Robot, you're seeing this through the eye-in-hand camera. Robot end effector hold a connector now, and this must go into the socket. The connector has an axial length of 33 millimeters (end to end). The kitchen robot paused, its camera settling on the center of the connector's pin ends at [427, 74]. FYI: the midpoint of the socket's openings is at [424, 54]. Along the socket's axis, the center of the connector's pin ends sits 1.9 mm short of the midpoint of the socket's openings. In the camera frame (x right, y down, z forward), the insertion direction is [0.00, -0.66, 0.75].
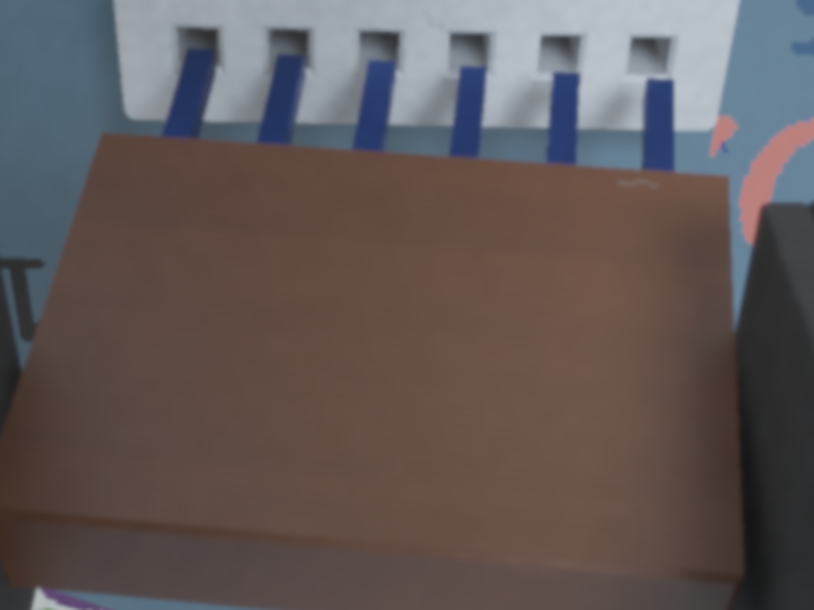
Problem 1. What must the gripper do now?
Tilt the connector's tail end 7° to the right and 12° nearer to the camera, pivoting on its leading end. Then guide it straight in.
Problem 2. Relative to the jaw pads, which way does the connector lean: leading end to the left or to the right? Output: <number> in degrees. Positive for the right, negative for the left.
7
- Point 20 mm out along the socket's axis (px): [435, 250]
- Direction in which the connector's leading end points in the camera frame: [0.11, -0.80, 0.59]
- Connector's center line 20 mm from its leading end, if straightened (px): [439, 278]
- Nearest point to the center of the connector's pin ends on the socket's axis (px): [425, 69]
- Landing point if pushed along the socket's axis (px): [426, 59]
